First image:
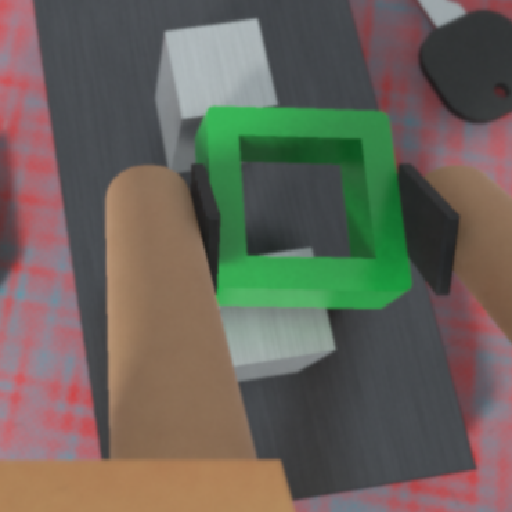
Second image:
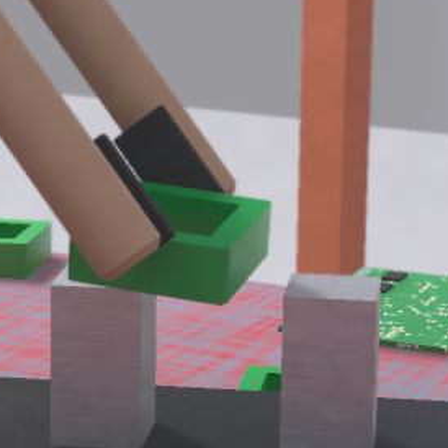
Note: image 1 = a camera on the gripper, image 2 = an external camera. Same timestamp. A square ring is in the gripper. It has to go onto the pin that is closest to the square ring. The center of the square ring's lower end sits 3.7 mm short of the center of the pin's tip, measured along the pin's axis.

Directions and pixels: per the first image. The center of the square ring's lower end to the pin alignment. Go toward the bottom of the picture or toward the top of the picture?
Down
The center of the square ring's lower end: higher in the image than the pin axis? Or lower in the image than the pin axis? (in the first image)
Higher
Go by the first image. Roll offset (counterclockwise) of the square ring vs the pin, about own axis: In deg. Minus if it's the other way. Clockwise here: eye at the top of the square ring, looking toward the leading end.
-9
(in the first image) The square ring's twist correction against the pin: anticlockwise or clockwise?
The twist correction is anticlockwise.
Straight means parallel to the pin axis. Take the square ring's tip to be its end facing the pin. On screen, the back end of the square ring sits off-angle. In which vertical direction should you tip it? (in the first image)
Down
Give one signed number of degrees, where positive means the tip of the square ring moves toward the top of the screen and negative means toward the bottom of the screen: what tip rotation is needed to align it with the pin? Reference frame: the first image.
4
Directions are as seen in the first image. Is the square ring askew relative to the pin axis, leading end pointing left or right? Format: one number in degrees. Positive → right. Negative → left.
-5
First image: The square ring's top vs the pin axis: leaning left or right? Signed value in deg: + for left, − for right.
-5
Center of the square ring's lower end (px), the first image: (287, 218)
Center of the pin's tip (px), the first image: (272, 305)
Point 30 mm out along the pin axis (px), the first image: (309, 267)
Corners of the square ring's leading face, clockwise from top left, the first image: (194, 133), (365, 138), (387, 309), (202, 305)
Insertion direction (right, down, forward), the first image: [0.00, 0.33, 0.94]
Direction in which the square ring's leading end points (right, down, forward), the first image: [-0.08, 0.40, 0.91]
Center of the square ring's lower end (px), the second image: (170, 267)
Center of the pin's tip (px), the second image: (104, 275)
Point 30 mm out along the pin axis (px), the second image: (105, 124)
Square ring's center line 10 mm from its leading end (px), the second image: (173, 217)
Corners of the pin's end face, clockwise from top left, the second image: (69, 262), (156, 266), (141, 289), (50, 285)
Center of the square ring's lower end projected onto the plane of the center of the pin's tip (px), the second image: (170, 285)
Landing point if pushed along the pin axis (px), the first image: (283, 224)
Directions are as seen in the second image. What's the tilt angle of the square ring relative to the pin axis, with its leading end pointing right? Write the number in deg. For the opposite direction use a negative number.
-2
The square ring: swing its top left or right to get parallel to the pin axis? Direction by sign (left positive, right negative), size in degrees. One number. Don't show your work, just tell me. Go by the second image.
2
